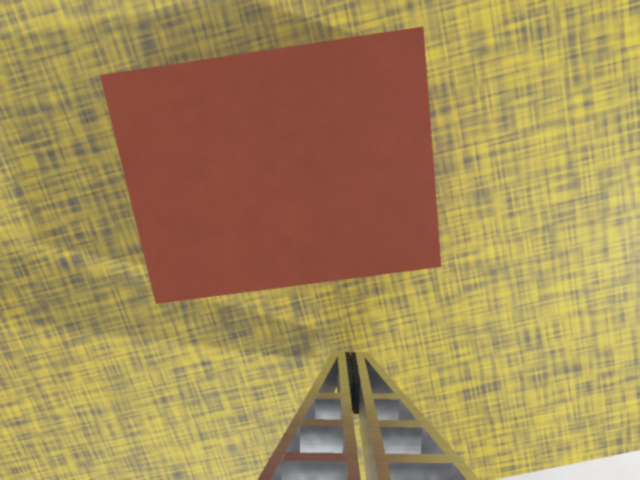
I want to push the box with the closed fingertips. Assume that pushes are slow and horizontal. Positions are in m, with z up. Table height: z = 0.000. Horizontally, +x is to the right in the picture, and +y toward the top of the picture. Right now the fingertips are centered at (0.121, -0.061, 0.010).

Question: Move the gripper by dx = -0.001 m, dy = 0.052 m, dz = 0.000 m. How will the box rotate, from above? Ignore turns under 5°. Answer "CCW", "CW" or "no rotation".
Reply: CCW

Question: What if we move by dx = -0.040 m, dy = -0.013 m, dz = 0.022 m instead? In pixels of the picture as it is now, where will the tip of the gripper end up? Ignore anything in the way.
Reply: (214, 448)
